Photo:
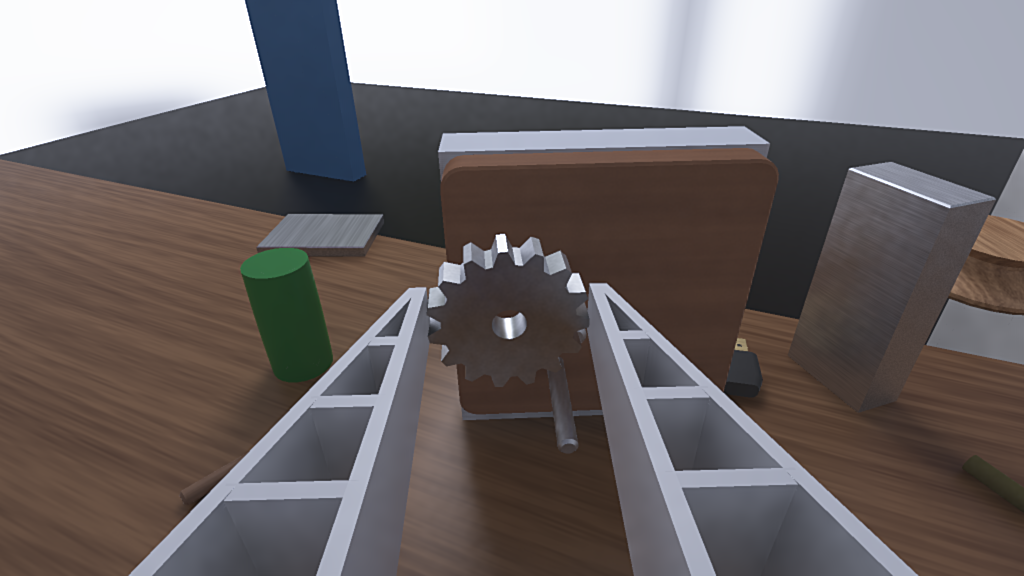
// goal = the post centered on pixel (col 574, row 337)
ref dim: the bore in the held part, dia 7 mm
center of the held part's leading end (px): (506, 304)
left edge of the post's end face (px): (566, 339)
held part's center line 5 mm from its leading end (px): (508, 318)
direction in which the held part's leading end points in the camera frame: [-0.08, -0.52, 0.85]
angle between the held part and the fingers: 3 degrees
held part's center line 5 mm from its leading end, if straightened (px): (507, 318)
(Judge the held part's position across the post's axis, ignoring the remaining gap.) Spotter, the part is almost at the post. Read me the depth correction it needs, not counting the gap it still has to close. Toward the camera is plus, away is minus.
-18.1 mm
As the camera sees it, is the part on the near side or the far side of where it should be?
the near side
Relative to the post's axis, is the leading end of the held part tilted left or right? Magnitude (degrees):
left, 3 degrees
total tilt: 3 degrees
